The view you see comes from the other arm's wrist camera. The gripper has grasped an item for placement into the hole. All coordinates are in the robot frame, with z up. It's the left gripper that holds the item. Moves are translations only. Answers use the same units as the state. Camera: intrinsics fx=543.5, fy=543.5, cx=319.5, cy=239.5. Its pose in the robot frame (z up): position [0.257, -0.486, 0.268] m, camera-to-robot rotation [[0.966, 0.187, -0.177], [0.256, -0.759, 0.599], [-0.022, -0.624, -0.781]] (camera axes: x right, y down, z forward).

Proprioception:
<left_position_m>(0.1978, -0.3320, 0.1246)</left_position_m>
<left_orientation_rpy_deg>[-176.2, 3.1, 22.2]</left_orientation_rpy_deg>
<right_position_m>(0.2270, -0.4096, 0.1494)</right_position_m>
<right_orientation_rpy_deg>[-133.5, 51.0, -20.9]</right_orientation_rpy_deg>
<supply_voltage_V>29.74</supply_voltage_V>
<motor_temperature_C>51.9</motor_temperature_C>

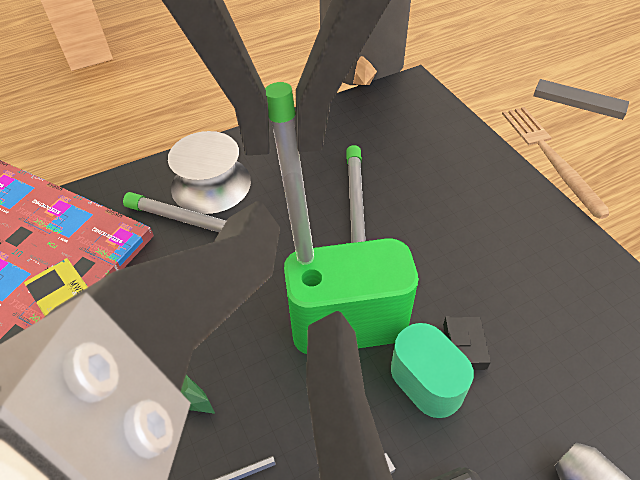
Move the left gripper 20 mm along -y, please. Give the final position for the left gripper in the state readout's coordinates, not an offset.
(0.1978, -0.3520, 0.1246)
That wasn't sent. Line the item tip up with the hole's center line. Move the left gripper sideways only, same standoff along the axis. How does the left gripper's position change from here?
(0.0051, -0.0079, 0.0000)
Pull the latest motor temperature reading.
51.9 C
